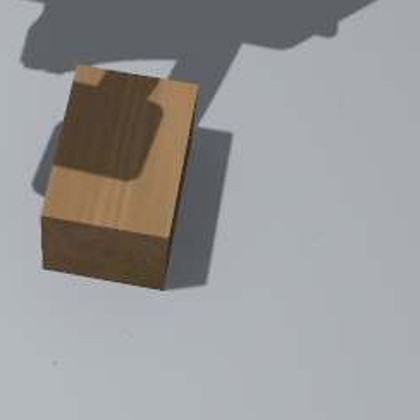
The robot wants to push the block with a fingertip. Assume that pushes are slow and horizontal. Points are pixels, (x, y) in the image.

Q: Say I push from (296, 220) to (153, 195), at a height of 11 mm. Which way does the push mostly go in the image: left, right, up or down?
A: left

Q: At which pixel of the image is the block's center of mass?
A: (119, 177)

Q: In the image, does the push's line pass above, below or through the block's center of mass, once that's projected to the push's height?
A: Through it

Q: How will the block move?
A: It slides along with almost no turn.
